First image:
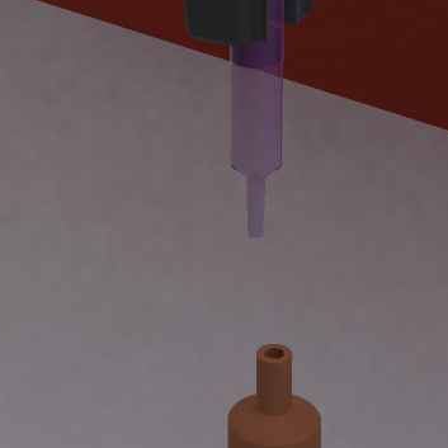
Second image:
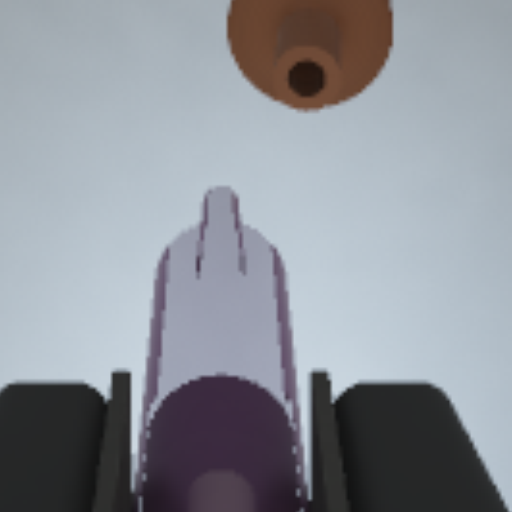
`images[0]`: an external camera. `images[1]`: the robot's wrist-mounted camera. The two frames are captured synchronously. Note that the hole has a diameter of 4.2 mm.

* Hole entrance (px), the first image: (274, 353)
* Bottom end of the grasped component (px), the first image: (255, 234)
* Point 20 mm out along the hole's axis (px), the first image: (274, 273)
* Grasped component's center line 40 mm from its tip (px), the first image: (256, 48)
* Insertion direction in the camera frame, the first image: [0.08, 0.88, 0.47]
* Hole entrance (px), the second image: (306, 78)
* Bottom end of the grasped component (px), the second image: (220, 202)
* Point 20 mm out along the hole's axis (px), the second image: (302, 151)
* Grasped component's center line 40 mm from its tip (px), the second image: (220, 467)
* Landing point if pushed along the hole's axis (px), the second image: (244, 74)
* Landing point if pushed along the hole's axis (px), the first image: (256, 367)

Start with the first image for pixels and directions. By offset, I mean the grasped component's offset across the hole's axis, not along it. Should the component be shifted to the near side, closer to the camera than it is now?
No

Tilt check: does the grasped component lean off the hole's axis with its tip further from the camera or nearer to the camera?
Nearer

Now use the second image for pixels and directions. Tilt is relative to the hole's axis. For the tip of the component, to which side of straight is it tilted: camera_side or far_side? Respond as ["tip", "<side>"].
["tip", "far_side"]

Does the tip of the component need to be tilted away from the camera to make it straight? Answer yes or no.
no
